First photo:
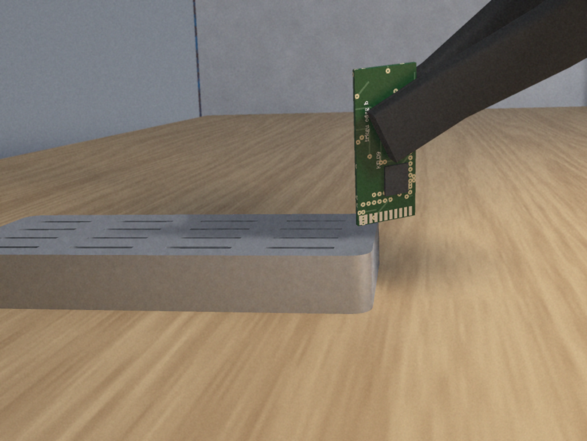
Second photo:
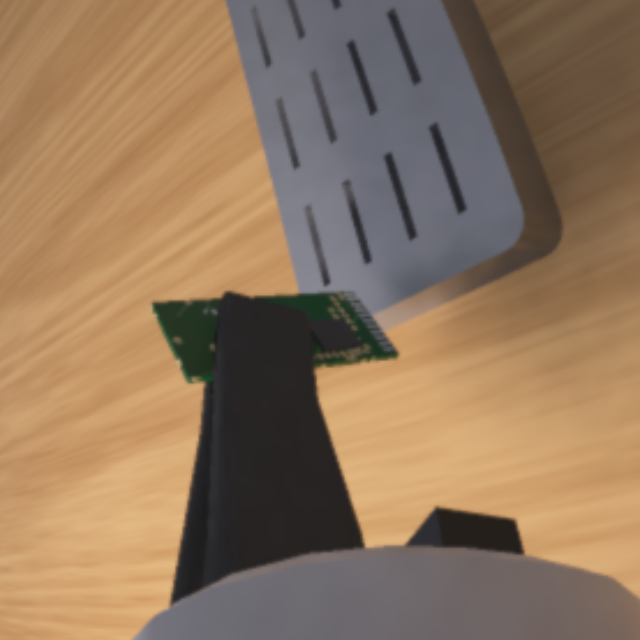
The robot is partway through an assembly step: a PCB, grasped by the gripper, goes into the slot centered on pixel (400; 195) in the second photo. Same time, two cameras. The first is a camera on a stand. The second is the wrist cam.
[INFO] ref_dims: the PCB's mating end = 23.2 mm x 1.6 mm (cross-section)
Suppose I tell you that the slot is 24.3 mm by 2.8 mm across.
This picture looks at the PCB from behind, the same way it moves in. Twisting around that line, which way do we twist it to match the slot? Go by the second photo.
Clockwise.
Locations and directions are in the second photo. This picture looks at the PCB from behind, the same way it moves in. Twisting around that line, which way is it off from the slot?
Counterclockwise.
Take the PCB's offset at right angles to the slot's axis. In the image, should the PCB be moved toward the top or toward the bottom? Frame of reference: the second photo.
Top
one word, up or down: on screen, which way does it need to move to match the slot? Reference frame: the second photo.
up
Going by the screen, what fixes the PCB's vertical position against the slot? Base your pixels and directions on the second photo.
Bring it higher
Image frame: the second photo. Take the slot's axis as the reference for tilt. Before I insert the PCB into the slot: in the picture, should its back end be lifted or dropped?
Lifted
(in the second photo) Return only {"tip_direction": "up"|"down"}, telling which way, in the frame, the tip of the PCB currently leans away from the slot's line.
{"tip_direction": "up"}
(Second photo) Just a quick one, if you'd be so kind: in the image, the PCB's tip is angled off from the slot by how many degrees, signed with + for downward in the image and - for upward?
-5°
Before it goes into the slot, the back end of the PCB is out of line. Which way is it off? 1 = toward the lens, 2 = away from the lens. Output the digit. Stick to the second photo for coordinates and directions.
2
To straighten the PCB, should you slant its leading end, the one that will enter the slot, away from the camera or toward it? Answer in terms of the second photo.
away
